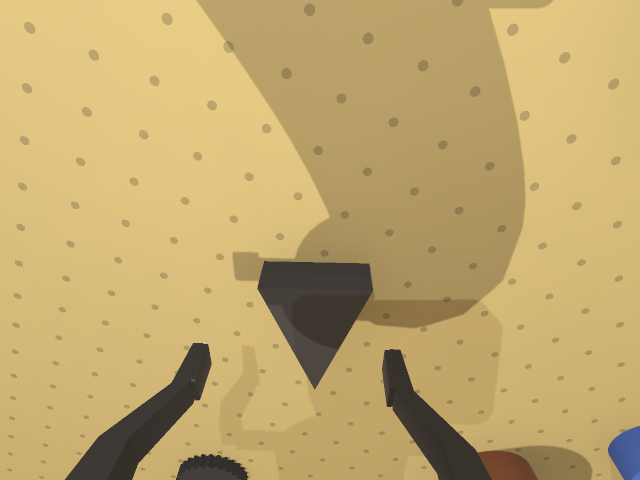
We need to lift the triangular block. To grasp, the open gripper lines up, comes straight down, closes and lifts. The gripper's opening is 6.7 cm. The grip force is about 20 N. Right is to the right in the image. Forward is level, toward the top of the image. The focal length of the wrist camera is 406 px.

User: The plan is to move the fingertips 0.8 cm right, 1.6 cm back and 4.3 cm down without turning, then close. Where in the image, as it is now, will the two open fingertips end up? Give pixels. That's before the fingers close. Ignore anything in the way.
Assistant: [253, 311] and [387, 315]

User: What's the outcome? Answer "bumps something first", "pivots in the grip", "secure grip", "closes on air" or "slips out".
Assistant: secure grip

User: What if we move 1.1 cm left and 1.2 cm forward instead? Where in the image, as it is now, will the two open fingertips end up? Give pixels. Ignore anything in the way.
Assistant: [176, 330] and [355, 336]

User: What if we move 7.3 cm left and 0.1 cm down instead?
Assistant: [27, 347] and [196, 352]

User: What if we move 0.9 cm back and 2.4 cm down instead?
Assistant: [227, 326] and [375, 330]
